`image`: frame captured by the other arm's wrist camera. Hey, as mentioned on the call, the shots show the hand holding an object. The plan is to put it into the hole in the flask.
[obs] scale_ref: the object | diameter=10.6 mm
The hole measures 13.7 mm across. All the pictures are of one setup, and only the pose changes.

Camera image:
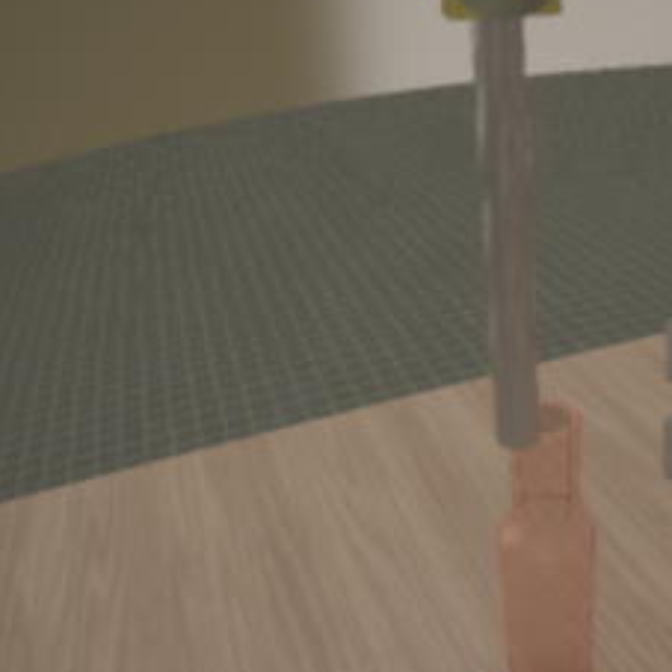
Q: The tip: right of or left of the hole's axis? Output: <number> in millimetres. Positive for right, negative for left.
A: -6.7
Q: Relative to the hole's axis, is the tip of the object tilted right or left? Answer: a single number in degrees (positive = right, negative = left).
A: 0
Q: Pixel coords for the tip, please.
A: (518, 438)
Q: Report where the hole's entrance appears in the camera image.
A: (544, 418)

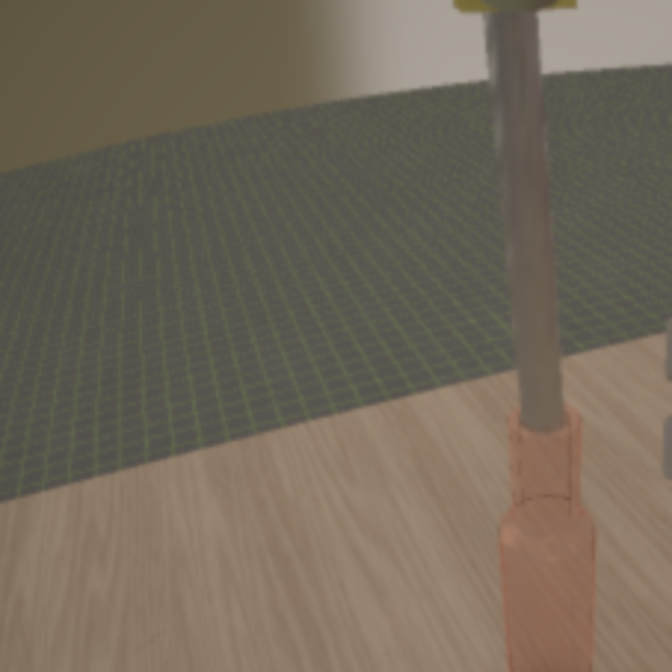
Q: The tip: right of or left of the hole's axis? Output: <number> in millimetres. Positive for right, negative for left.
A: -0.4
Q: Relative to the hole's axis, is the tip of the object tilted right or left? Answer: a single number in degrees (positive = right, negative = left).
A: 2
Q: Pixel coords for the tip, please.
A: (542, 415)
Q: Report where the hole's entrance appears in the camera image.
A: (544, 418)

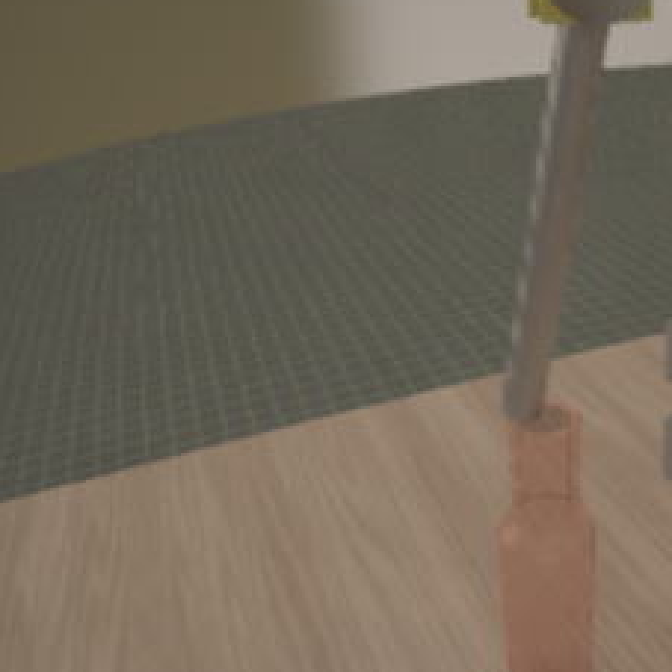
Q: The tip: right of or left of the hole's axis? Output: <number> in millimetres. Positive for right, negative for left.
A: -5.8
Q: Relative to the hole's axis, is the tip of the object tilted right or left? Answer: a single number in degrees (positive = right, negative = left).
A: -9
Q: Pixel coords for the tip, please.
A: (521, 410)
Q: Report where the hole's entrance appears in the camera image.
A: (544, 418)

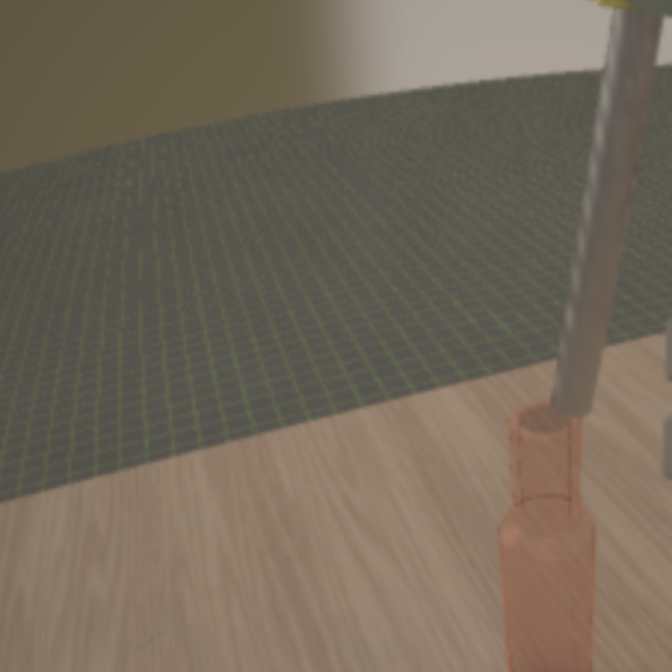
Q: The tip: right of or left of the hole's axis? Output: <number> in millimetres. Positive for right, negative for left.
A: 6.8
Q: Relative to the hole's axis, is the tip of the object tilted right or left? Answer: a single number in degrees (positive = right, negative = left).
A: -9
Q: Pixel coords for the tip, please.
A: (571, 405)
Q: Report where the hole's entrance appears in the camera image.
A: (544, 418)

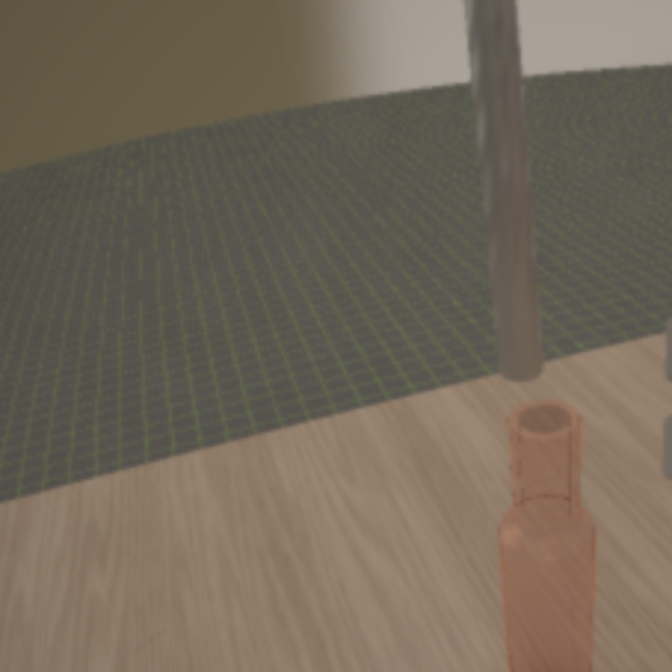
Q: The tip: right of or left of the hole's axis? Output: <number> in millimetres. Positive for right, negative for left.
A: -5.2
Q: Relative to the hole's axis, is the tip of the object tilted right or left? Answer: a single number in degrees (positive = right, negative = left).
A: 2
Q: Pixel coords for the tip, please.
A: (521, 370)
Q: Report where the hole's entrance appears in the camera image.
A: (544, 418)

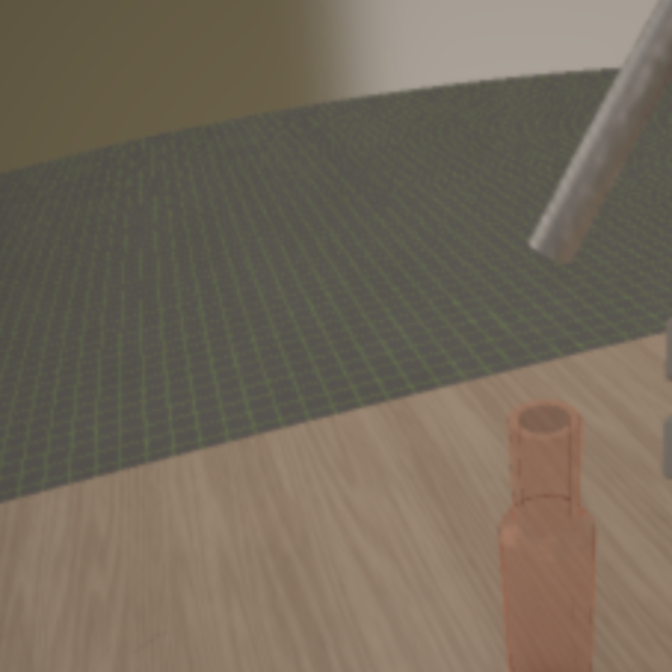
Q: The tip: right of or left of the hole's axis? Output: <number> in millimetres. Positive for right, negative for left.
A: 2.2
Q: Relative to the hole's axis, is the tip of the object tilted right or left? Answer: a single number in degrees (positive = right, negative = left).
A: -28
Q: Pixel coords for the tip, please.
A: (549, 252)
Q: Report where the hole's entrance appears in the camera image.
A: (544, 418)

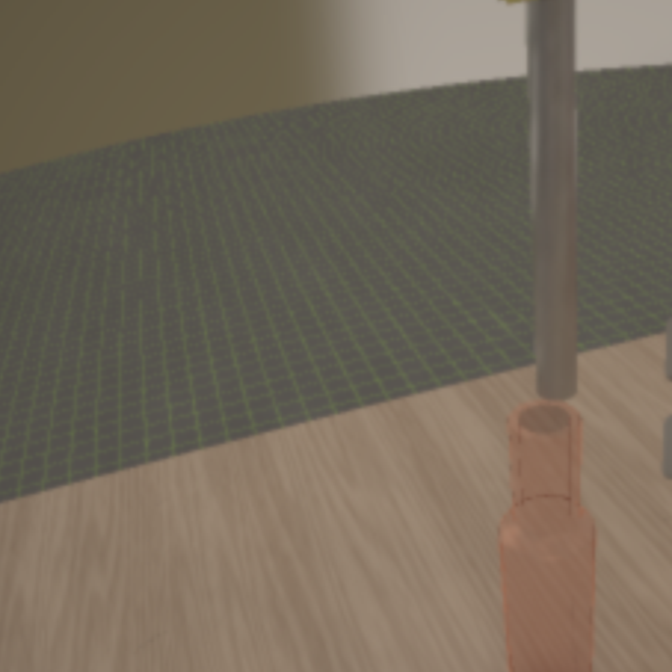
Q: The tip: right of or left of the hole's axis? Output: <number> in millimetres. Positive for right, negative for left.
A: 3.3
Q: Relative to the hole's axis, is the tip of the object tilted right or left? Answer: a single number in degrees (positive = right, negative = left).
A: 0
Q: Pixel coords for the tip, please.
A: (556, 390)
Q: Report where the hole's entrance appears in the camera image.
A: (544, 418)

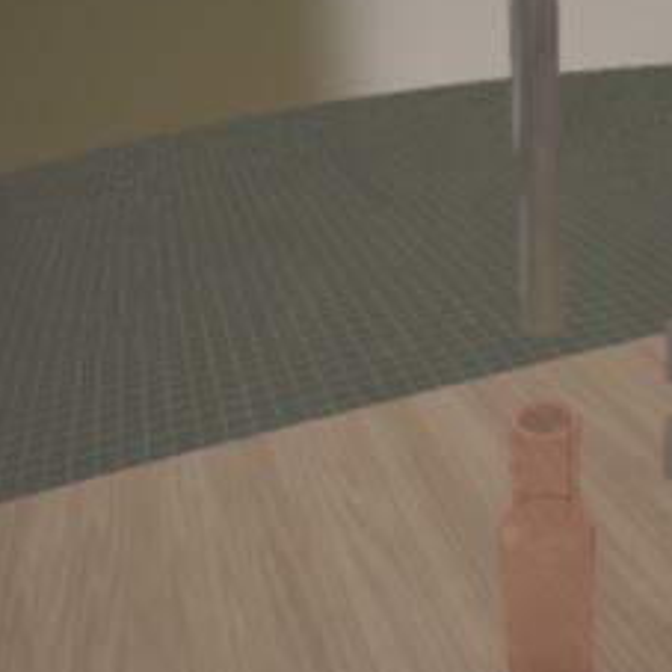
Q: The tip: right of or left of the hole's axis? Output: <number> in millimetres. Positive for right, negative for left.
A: 0.0
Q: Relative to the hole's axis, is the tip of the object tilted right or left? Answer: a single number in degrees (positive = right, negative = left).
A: 0
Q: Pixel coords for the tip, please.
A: (542, 327)
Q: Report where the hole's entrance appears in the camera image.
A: (544, 418)
